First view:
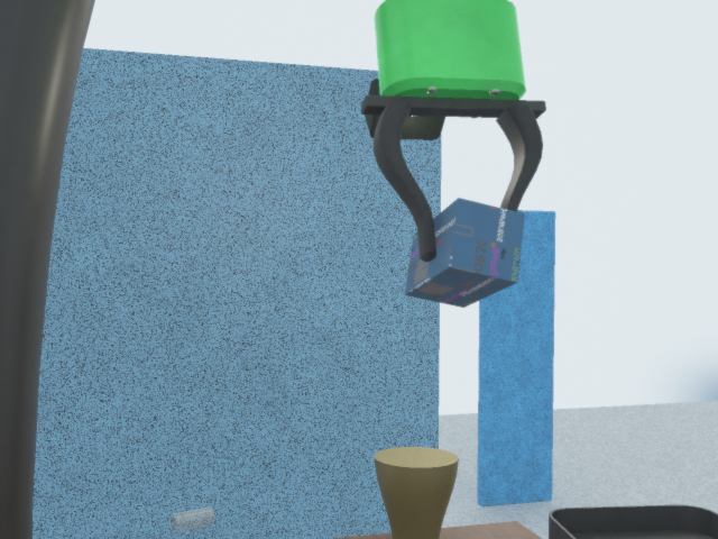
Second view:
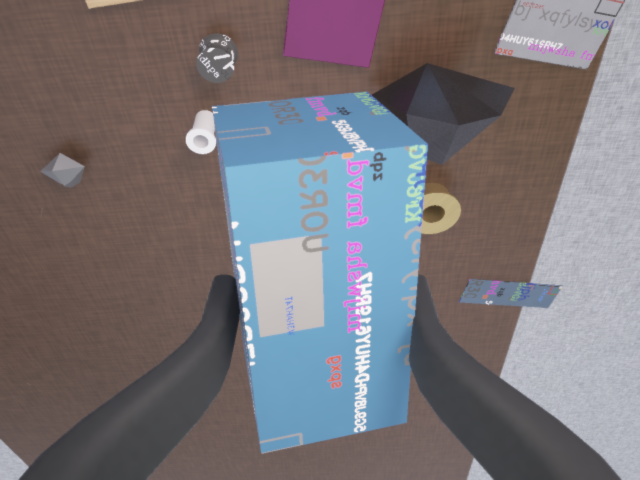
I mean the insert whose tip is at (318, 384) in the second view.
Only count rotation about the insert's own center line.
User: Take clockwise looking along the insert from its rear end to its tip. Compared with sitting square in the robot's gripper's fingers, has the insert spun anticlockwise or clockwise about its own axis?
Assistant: anticlockwise

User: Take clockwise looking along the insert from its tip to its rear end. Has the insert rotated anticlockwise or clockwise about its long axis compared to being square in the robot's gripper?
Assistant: clockwise
